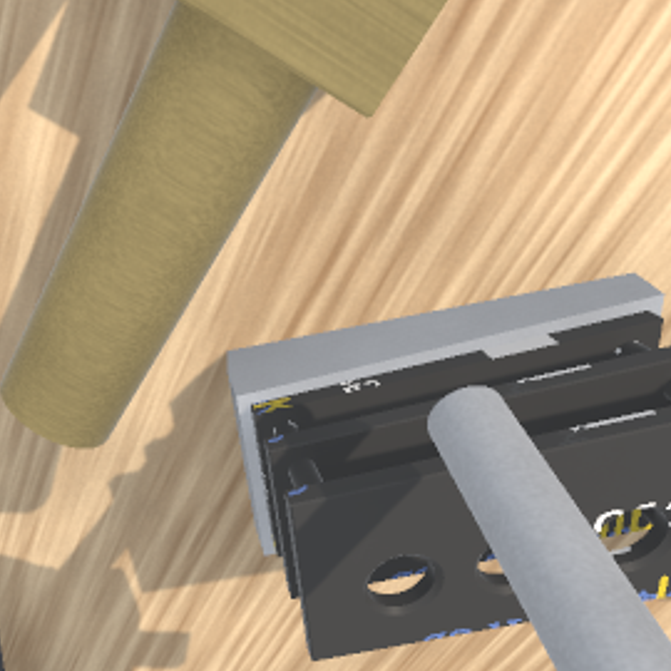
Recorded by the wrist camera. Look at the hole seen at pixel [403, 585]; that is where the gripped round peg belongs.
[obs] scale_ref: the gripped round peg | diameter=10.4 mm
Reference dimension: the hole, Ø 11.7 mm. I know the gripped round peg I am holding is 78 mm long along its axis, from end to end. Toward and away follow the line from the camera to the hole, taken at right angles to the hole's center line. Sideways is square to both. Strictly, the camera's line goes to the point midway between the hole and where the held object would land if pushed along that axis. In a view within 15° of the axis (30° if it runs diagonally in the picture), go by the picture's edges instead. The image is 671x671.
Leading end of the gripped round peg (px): (464, 416)
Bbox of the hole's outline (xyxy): [369, 559, 437, 610]
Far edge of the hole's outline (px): (417, 605)
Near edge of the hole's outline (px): (388, 565)
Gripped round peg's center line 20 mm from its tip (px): (522, 510)
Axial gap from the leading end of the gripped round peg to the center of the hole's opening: 3.4 mm
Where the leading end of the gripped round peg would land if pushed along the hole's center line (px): (455, 405)
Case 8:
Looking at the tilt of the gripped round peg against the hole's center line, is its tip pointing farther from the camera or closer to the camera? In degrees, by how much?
7 degrees closer
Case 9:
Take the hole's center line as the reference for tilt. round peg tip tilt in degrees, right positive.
6
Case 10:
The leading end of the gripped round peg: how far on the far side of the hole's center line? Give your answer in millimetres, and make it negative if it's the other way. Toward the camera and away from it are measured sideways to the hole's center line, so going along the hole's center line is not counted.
-27.3
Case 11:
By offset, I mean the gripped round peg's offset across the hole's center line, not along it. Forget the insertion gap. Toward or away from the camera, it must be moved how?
Away from the camera
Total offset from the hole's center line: 34.8 mm
